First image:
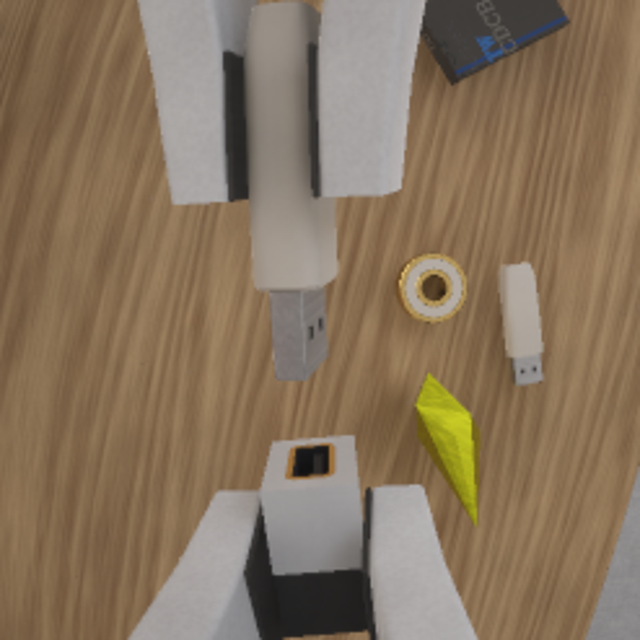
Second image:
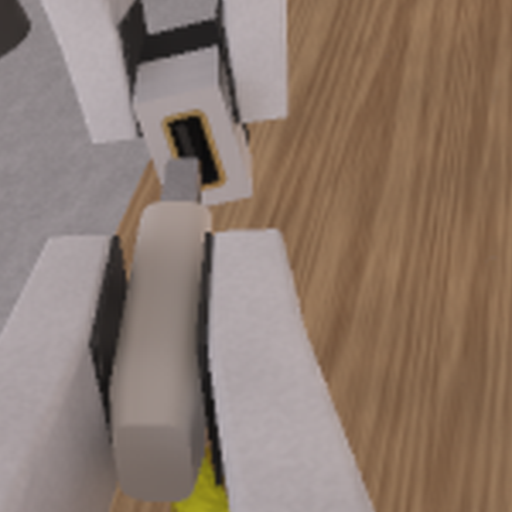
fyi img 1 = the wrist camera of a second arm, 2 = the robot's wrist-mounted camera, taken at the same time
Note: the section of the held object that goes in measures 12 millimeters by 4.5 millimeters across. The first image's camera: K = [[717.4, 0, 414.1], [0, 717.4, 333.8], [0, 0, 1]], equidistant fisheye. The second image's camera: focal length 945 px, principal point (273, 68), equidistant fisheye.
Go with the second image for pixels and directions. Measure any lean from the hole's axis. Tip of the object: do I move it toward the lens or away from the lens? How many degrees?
Toward the lens, 2°

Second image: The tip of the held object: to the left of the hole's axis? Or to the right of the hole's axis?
left

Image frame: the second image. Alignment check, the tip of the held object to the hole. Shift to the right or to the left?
right

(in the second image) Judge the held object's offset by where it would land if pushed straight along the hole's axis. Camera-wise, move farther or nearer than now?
Farther

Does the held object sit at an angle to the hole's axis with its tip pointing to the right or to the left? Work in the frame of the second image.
right

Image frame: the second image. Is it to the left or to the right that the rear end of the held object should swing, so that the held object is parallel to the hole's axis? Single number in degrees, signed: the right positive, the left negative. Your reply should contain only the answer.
+3

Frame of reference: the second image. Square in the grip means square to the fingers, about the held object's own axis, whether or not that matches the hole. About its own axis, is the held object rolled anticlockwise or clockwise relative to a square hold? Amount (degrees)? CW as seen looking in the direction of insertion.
3 degrees clockwise

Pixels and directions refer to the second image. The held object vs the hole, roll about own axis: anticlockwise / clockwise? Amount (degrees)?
13 degrees clockwise
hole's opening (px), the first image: (311, 460)
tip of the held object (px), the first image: (302, 368)
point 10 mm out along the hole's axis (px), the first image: (303, 395)
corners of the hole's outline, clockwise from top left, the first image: (295, 448), (328, 445), (328, 474), (291, 477)
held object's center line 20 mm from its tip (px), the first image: (294, 224)
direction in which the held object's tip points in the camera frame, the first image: [0.03, 0.97, 0.23]
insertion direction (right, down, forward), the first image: [0.07, 0.98, 0.18]
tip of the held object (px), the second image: (185, 195)
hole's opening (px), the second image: (194, 152)
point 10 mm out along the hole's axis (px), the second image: (193, 189)
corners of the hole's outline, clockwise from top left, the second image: (166, 121), (199, 114), (221, 181), (189, 188)
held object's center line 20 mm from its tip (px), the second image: (174, 284)
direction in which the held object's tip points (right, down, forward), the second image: [-0.01, -0.43, 0.90]
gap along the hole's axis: 14.5 mm
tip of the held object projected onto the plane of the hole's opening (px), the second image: (187, 139)
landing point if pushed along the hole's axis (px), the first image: (313, 466)

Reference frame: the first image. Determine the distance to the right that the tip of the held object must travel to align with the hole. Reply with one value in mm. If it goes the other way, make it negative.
-0.3
